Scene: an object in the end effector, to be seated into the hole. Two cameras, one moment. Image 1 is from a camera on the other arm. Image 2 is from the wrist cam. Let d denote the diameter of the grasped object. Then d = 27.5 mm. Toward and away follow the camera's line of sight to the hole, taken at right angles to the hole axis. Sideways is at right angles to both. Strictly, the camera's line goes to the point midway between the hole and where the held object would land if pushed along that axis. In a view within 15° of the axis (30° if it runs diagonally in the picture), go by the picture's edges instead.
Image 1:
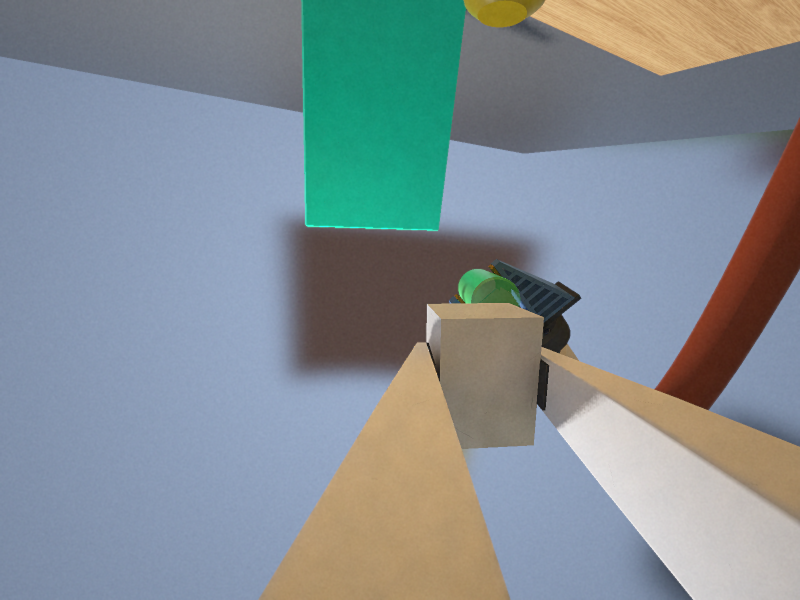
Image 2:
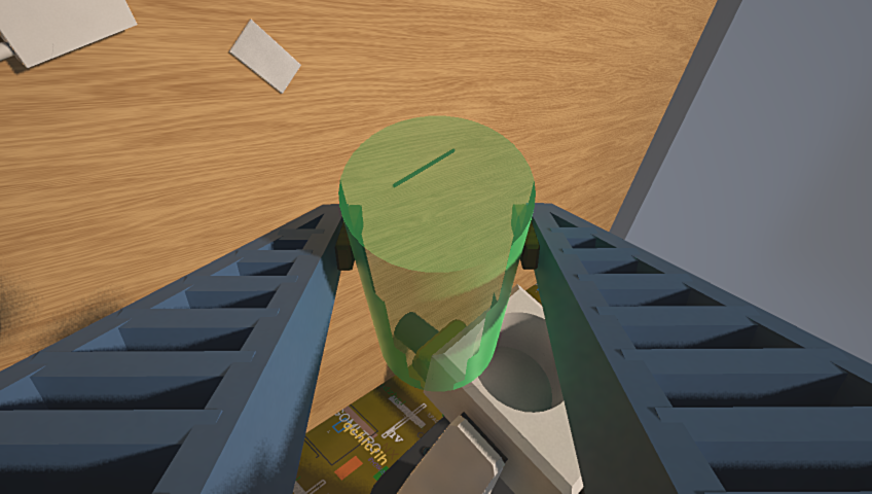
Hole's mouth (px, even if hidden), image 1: (465, 341)
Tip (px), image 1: (496, 301)
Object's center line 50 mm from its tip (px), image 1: (478, 288)
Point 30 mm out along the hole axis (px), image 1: (450, 326)
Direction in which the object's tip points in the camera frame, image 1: [-0.05, 0.18, -0.98]
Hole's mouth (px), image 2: (525, 359)
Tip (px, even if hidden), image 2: (437, 334)
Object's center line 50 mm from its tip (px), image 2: (437, 210)
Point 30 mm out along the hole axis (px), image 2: (555, 309)
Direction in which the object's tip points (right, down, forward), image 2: [0.00, 0.52, 0.85]
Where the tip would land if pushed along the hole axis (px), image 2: (427, 376)
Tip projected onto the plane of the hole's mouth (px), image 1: (517, 310)
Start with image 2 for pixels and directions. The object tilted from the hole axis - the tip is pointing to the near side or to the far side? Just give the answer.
Far side
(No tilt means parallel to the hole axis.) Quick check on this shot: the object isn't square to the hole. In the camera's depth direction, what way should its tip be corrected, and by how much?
Toward the camera, 7°
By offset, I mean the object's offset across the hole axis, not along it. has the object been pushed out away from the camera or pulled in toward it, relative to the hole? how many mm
pulled in toward the camera, 17.6 mm
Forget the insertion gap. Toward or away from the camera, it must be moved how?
Away from the camera
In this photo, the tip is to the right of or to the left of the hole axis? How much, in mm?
Left, 23.1 mm
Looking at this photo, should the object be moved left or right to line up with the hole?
It should be moved right.
